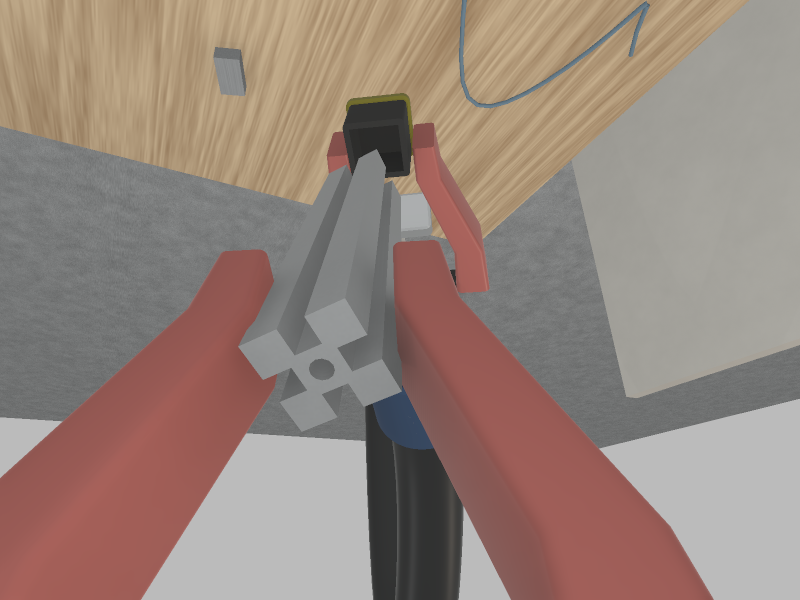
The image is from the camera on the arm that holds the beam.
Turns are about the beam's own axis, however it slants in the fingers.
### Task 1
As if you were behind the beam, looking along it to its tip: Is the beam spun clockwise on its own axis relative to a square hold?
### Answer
No

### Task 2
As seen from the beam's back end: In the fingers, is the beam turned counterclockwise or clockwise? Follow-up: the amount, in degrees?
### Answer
Counterclockwise, 23°

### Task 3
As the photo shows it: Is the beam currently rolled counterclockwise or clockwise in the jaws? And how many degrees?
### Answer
Counterclockwise, 23°
